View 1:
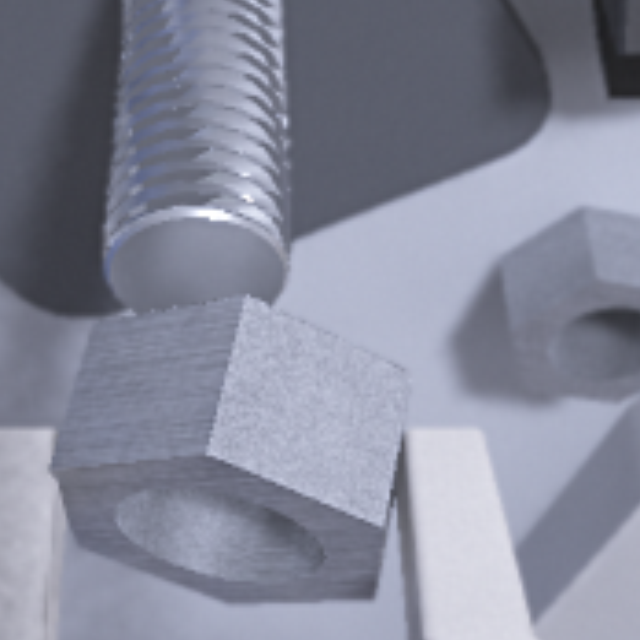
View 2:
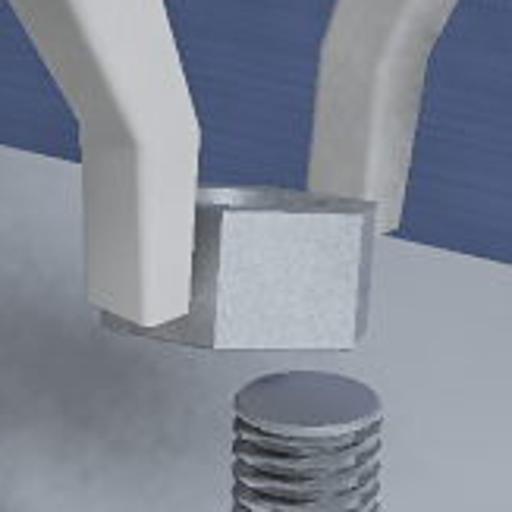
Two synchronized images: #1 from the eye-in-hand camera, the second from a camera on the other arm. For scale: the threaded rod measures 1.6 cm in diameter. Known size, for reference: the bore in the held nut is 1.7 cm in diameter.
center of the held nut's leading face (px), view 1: [254, 390]
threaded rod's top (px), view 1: [197, 276]
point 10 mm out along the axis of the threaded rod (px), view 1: [195, 373]
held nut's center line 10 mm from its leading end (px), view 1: [228, 497]
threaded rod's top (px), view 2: [308, 398]
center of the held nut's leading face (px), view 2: [236, 330]
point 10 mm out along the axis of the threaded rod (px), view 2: [310, 308]
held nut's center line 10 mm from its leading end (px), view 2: [242, 233]
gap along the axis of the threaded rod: 7.3 mm
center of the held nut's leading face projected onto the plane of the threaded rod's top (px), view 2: [235, 395]
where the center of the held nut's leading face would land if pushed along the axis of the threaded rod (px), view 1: [253, 321]
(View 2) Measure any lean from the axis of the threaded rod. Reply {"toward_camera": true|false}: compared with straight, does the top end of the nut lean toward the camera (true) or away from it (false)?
{"toward_camera": false}
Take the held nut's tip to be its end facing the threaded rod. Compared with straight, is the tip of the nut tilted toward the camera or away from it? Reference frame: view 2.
The tip is tilted 14° toward the camera.
